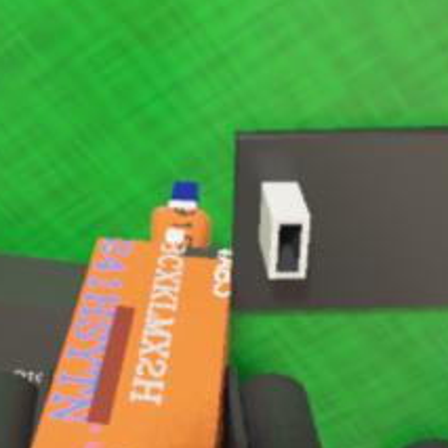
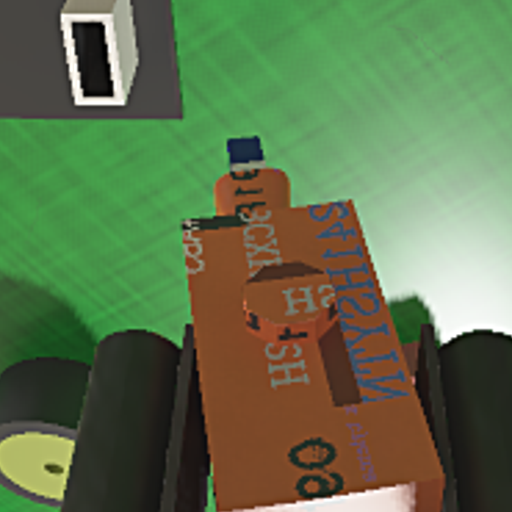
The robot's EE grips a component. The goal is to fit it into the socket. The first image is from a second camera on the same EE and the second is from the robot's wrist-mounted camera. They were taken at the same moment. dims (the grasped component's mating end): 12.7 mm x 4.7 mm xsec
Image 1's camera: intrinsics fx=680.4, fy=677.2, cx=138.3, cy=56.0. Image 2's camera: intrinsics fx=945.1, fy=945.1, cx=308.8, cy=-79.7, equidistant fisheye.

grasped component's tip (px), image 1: (187, 204)
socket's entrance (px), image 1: (289, 248)
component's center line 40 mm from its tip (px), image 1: (157, 377)
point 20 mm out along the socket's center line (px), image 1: (311, 319)
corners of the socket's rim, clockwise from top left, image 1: (278, 223), (303, 222), (299, 272), (275, 273)
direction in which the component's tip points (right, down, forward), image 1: [0.17, -0.42, 0.89]
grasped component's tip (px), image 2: (244, 168)
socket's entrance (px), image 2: (92, 60)
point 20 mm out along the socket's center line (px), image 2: (62, 140)
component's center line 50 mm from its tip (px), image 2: (300, 434)
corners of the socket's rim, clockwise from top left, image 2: (69, 21), (104, 21), (115, 97), (82, 97)
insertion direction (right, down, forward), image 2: [0.00, -0.39, 0.92]
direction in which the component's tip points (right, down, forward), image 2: [-0.17, -0.35, 0.92]
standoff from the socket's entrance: 5.5 mm
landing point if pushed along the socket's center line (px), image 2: (246, 146)
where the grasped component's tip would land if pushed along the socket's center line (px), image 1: (185, 188)

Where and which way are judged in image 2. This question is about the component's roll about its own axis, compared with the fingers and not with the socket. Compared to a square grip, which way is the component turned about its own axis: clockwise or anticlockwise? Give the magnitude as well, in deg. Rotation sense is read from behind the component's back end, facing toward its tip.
anticlockwise, 2°

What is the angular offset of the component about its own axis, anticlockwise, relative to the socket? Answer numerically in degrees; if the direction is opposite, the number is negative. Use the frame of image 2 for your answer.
0

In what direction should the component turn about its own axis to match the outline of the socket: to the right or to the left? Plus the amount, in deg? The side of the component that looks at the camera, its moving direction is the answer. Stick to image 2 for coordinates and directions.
0°

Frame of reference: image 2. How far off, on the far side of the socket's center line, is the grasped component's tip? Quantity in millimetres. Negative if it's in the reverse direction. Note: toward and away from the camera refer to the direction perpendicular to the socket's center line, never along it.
8.8

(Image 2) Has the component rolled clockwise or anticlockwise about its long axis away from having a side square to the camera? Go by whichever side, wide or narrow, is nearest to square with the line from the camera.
clockwise

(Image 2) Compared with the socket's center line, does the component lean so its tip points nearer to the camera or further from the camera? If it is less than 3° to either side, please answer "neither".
further

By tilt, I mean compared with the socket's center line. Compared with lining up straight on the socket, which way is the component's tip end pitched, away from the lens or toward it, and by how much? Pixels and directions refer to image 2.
Away from the lens, 4°

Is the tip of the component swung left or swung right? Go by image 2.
It's swung left.

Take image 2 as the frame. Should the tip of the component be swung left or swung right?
It should be swung right.

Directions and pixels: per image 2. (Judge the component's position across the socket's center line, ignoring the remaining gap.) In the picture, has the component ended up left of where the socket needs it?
No

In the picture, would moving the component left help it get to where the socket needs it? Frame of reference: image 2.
Yes
